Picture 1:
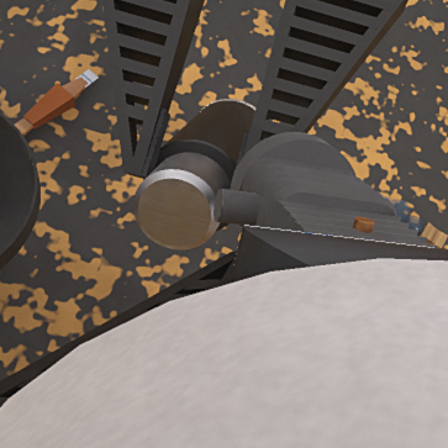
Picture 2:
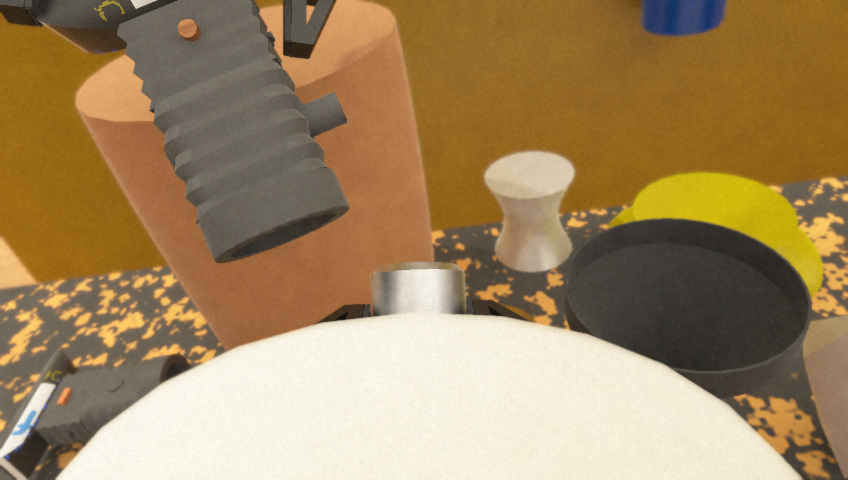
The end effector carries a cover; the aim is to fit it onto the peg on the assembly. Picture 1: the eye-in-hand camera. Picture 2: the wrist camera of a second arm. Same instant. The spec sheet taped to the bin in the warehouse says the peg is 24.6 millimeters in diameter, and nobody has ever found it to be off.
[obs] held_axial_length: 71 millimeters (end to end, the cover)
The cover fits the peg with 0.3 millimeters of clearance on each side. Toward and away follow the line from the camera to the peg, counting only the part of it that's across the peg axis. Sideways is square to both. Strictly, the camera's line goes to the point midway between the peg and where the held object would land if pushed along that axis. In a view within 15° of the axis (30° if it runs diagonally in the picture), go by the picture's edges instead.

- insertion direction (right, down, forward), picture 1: [0.00, -0.34, 0.94]
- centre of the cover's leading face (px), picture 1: [290, 190]
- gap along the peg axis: 6.3 mm
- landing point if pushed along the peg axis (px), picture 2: [284, 262]
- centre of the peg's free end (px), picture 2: [417, 266]
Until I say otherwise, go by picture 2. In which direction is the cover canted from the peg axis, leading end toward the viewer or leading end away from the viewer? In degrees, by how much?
4.8 degrees away
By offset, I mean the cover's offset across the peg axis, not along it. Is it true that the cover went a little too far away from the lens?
No
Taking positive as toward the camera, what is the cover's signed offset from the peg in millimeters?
+14.2 mm
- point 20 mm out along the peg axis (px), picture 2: [414, 191]
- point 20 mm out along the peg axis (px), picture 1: [152, 241]
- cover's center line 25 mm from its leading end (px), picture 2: [241, 136]
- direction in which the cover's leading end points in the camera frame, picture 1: [-0.39, -0.30, 0.87]
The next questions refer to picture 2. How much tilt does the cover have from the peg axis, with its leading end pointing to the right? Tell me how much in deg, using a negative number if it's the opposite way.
22.4
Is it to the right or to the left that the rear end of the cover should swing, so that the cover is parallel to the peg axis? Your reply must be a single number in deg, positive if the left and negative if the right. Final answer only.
-22.4
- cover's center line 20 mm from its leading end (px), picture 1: [313, 214]
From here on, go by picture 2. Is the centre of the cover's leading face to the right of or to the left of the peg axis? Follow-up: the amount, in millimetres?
31.9 mm left
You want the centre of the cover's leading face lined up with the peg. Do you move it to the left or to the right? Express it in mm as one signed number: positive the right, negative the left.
31.9
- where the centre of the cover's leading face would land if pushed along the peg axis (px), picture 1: [293, 183]
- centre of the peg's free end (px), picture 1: [174, 213]
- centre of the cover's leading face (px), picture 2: [284, 235]
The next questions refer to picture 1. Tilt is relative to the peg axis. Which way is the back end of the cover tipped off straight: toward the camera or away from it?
The back end is tipped toward the camera.
